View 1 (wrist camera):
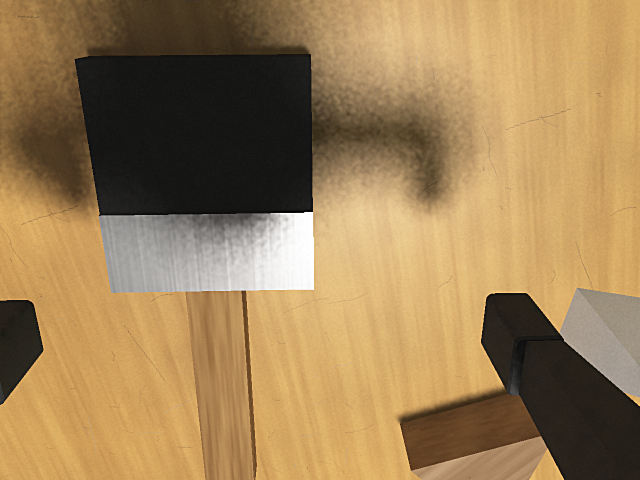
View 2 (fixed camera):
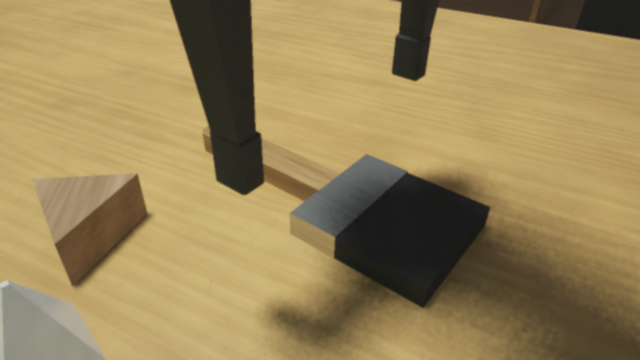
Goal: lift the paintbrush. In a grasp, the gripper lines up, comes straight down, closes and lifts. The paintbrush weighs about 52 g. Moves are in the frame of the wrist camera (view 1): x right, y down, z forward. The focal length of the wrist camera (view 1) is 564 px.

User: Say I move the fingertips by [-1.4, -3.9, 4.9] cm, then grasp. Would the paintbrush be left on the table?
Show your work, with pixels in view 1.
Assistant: Open fingertips: [73, 176] and [394, 173]
Their height above the table: 0.3 cm
Way in: clear.
The fingers overlap it by 0.9 cm from their tips.
Width at the pads: 6.4 cm
Once gripped, the pads press on it head-on.
Weight: about 52 g
Center of mass: [213, 255], 2.6 cm horizontally from the middle of where it's gripped
The pads can hold that.
Answer: No

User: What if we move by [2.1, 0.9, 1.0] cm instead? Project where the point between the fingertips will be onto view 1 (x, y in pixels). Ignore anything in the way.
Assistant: [352, 353]

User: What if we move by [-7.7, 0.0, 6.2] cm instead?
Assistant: [53, 295]

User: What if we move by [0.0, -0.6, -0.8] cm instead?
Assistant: [259, 298]

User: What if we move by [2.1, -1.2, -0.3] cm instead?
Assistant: [356, 269]

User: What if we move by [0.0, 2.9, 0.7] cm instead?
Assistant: [266, 441]

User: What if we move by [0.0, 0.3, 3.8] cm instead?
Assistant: [276, 314]
